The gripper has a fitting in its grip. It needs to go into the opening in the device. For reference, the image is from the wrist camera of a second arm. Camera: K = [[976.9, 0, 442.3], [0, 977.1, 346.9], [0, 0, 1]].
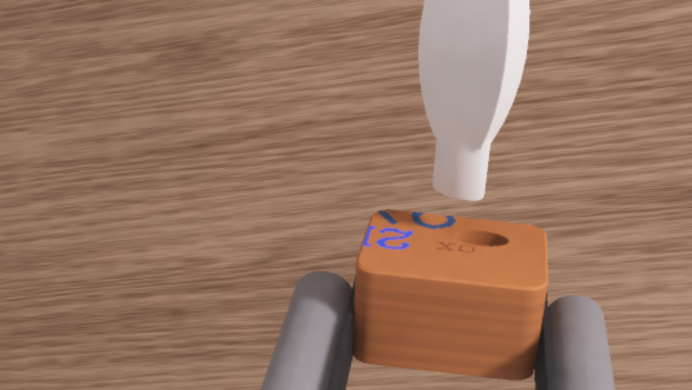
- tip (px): (457, 191)
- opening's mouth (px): (481, 238)
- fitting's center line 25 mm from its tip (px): (475, 24)
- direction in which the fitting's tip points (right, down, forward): [-0.09, 0.83, 0.55]
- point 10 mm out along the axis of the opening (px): (487, 178)
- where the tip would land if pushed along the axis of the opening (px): (453, 233)
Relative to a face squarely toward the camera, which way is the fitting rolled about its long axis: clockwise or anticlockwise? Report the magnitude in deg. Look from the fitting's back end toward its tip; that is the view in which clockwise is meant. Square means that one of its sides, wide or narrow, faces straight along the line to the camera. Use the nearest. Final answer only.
clockwise, 24°
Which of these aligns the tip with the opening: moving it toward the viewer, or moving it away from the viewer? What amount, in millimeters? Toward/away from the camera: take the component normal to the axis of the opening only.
toward, 1 mm
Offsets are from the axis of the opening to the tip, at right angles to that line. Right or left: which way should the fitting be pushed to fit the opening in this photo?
It should be pushed to the right.
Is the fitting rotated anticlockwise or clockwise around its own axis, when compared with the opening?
clockwise
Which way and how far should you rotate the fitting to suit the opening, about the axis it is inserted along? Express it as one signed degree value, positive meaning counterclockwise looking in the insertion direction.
+23°
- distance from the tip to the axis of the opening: 4 mm
